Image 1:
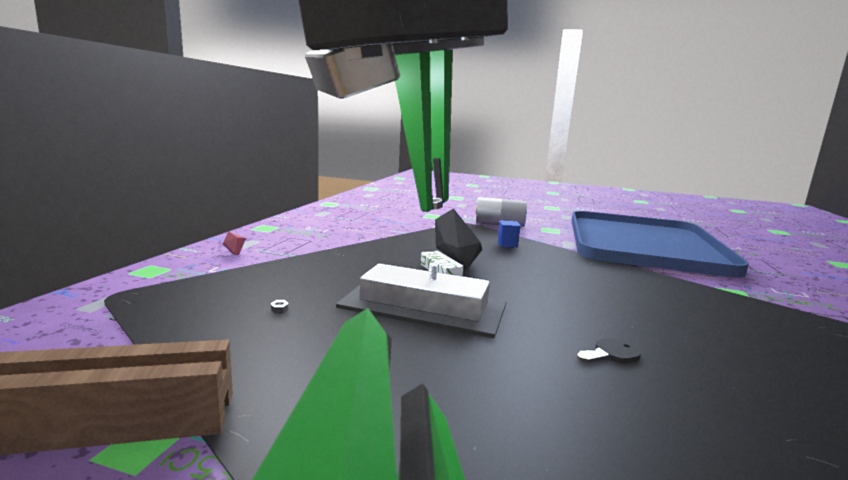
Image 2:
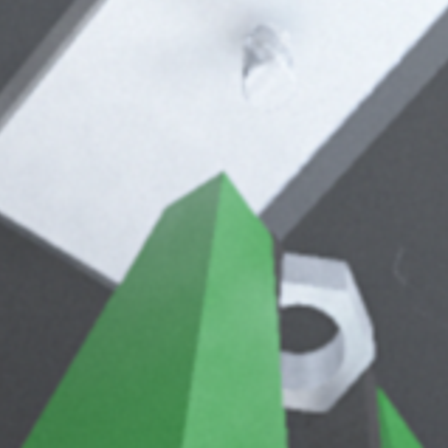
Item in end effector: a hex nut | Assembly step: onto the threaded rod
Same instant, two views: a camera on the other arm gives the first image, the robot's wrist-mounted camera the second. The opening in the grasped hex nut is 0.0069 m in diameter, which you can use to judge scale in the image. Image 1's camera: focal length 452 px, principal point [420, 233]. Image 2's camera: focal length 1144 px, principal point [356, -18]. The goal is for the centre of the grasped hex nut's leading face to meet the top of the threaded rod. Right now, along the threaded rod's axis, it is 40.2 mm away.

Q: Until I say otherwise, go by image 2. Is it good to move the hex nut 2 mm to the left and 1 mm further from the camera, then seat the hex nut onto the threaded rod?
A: No. Tilt the hex nut's back end 3 degrees to the right and 11 degrees further from the camera, pivoting on its leading end. Then make that move, and push it straight on.
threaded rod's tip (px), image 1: [433, 264]
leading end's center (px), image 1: [435, 207]
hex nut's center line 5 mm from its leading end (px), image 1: [434, 200]
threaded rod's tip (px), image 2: [269, 88]
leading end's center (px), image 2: [299, 313]
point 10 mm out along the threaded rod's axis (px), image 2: [270, 132]
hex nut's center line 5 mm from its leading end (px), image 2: [298, 346]
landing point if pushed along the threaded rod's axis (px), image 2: [284, 79]
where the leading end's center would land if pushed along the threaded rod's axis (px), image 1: [431, 263]
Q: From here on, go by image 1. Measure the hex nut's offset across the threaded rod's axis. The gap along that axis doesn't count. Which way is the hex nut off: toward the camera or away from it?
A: Away from the camera, 1 mm.
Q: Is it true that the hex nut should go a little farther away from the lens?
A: No
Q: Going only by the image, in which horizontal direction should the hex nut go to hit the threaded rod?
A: Rightward
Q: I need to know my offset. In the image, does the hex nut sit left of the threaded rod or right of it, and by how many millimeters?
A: Left of it, 2 mm
